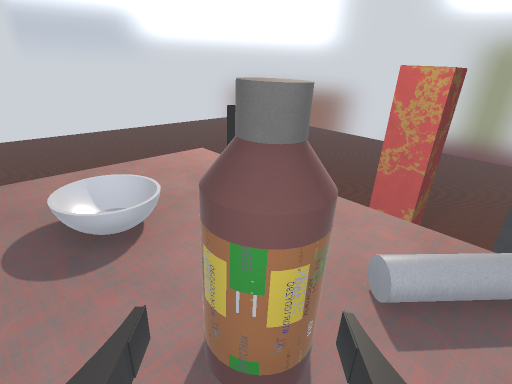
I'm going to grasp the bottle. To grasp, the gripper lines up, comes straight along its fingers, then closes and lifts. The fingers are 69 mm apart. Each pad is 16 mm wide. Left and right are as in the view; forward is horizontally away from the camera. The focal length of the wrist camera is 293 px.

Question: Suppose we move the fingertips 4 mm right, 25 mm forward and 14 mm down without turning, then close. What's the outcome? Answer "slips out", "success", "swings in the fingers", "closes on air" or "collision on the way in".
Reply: success

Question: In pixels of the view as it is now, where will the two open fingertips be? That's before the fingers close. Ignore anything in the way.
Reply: (179, 300) and (328, 304)

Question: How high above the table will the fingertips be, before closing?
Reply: 37 mm
